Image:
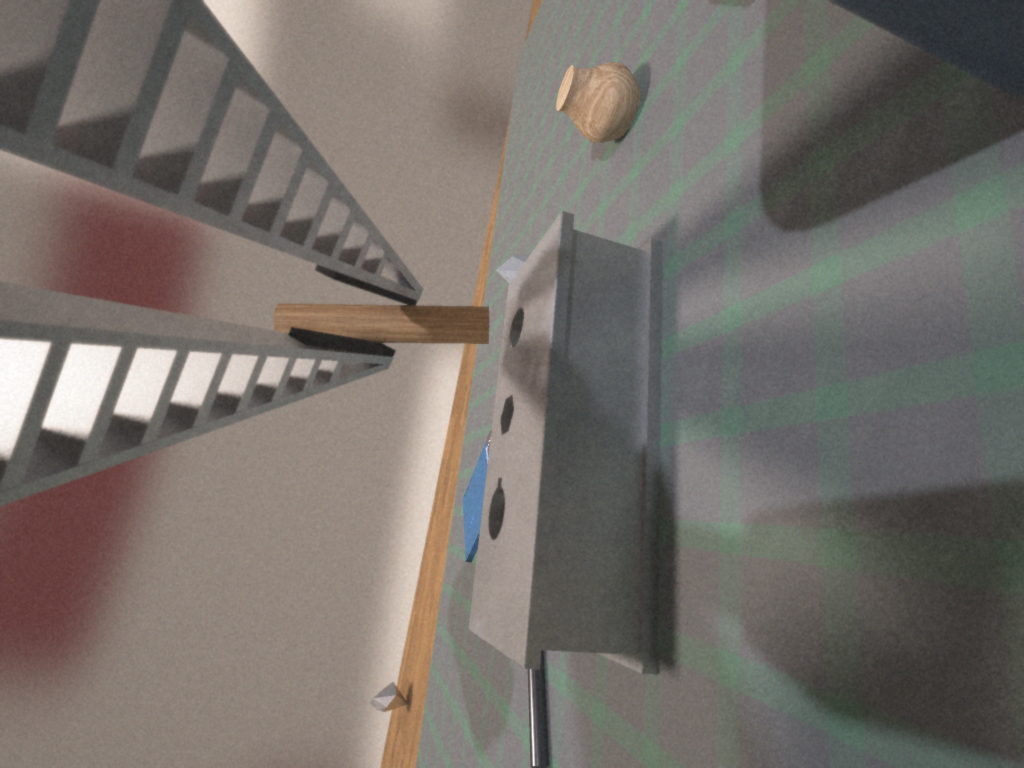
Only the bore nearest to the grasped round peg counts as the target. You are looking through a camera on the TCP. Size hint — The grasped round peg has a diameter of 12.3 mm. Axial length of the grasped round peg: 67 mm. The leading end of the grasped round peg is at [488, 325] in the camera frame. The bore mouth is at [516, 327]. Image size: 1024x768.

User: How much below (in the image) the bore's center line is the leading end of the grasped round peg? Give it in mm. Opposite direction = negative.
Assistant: 1

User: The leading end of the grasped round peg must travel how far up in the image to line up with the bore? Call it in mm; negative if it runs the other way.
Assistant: 1

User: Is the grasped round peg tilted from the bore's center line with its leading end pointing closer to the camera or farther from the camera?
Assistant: Closer

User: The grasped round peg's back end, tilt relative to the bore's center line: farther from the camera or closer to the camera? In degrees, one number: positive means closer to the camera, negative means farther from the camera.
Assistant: -10

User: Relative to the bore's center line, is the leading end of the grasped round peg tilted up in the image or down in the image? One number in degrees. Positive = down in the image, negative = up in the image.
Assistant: -12

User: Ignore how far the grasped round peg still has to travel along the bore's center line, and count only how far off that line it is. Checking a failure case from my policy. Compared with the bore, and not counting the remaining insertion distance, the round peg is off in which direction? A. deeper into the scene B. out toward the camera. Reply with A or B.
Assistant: A

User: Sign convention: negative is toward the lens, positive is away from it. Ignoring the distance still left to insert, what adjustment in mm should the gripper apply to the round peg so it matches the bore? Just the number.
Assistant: -2
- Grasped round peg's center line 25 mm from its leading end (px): [412, 324]
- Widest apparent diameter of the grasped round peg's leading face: 37 px
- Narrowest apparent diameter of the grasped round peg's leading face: 1 px
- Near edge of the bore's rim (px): [521, 328]
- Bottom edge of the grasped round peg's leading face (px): [488, 343]
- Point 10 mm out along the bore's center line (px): [487, 320]
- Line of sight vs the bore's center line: 75 degrees
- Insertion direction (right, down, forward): [0.94, 0.19, 0.28]
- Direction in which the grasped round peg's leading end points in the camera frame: [1.00, 0.00, 0.07]
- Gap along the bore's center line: 9 mm
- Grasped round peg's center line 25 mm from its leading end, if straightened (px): [413, 307]
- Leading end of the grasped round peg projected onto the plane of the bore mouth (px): [513, 331]
